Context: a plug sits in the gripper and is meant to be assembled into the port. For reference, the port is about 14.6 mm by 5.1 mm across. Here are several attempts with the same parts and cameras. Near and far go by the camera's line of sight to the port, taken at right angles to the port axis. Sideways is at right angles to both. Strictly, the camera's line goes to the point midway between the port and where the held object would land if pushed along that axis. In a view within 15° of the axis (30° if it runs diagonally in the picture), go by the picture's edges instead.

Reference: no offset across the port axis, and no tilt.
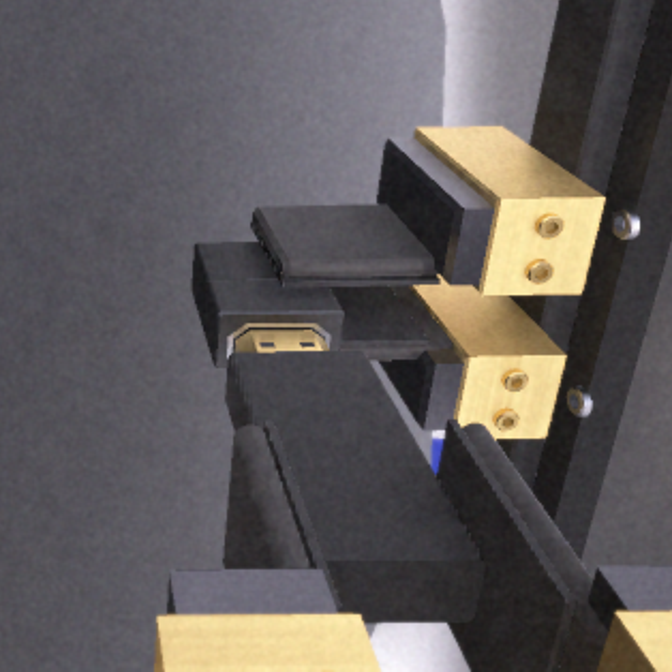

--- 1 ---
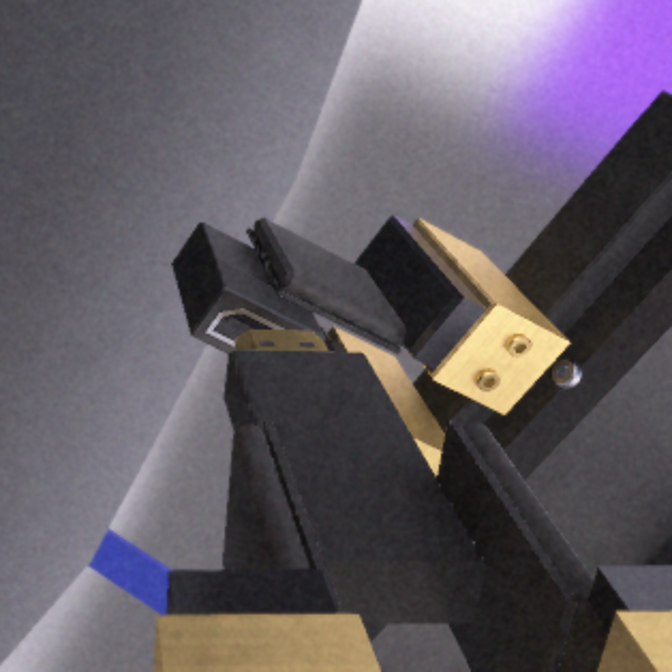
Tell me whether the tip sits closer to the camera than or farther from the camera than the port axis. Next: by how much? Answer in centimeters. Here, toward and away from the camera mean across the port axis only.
0.1 cm closer
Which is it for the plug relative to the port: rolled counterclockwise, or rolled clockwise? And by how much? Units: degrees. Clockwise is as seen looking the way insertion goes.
28 degrees counterclockwise

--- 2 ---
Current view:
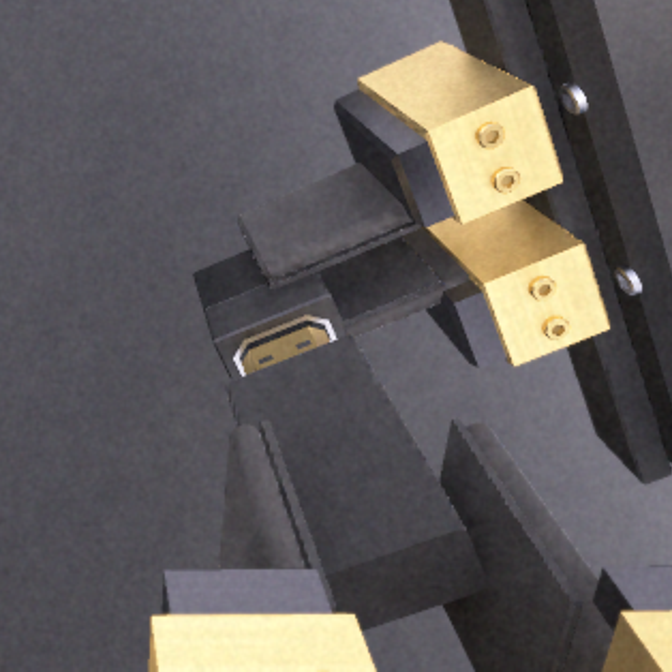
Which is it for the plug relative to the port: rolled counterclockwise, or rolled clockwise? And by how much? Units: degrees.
0 degrees

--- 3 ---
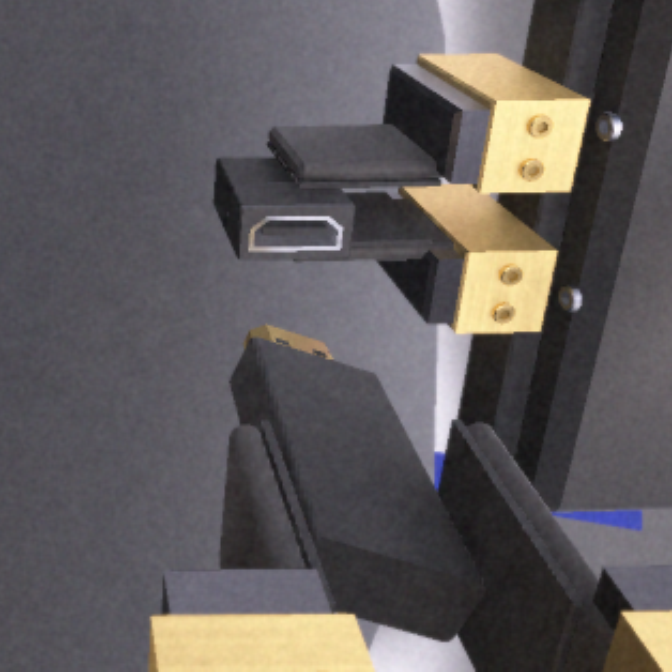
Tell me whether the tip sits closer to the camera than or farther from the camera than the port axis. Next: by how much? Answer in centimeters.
0.6 cm farther
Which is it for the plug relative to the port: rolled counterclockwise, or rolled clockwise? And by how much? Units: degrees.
19 degrees clockwise

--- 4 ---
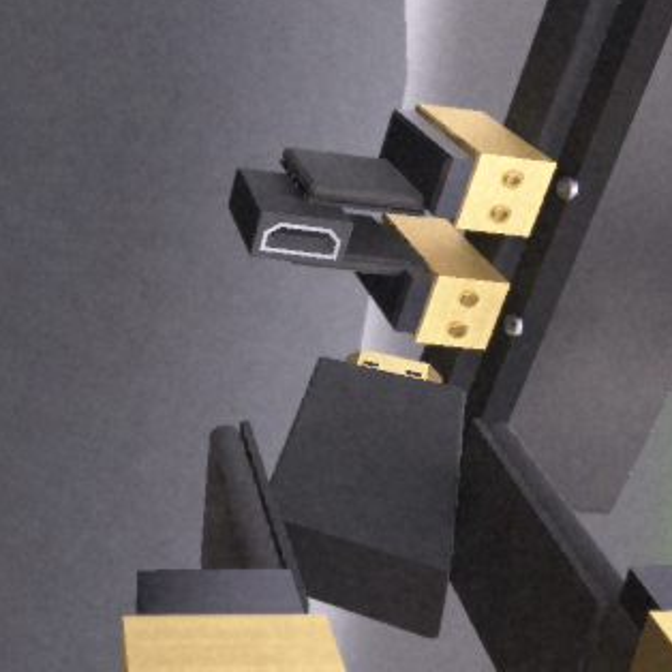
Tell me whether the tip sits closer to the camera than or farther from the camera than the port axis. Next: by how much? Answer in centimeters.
0.2 cm closer
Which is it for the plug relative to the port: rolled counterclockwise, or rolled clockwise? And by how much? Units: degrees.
9 degrees counterclockwise

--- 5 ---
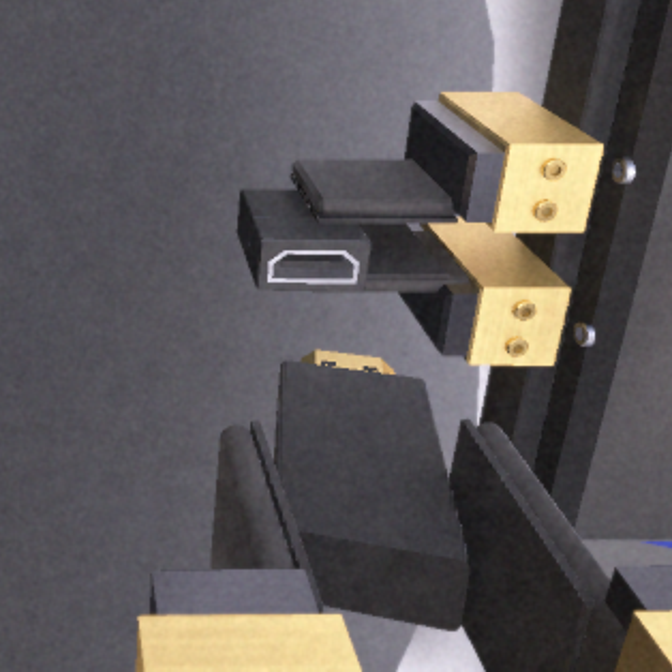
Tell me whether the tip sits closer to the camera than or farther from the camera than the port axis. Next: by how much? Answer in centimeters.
0.4 cm farther
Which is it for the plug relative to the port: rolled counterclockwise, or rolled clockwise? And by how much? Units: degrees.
0 degrees

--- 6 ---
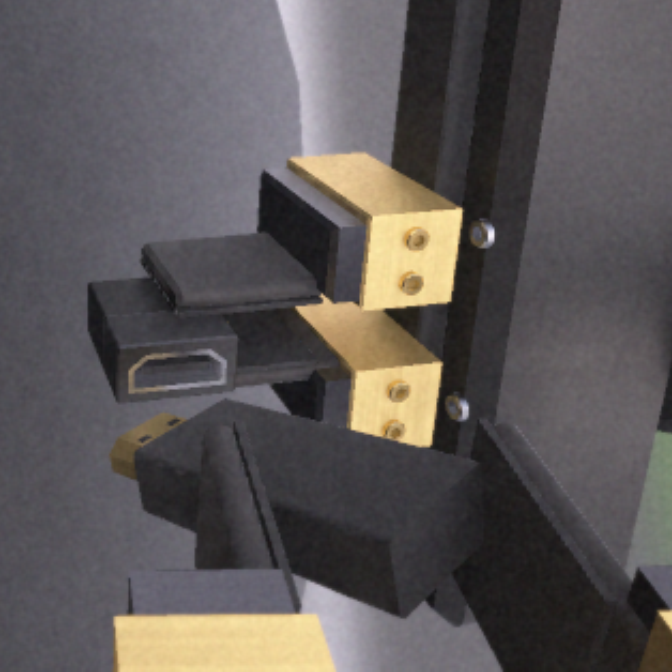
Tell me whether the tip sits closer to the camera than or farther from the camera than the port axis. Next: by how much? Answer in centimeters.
0.3 cm farther
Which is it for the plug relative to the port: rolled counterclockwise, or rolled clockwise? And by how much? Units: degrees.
5 degrees counterclockwise

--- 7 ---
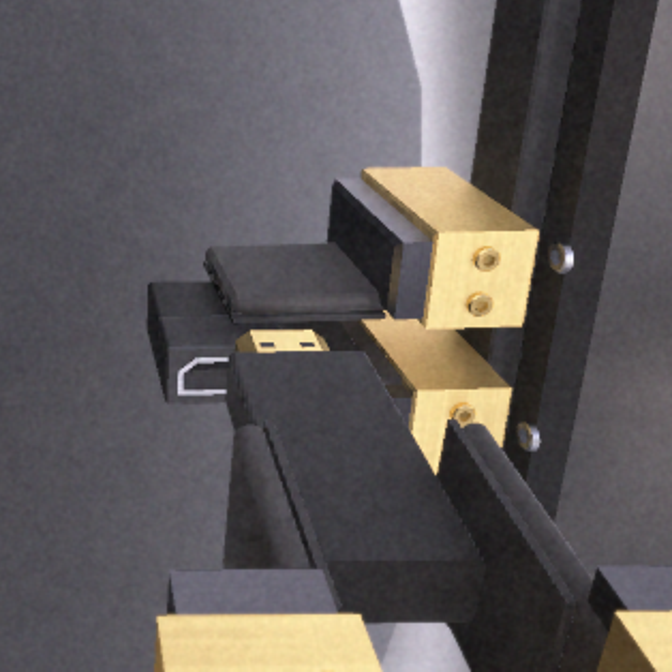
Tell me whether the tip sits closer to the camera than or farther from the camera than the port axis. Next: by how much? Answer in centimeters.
0.2 cm closer
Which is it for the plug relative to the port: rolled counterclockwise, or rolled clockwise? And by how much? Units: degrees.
0 degrees
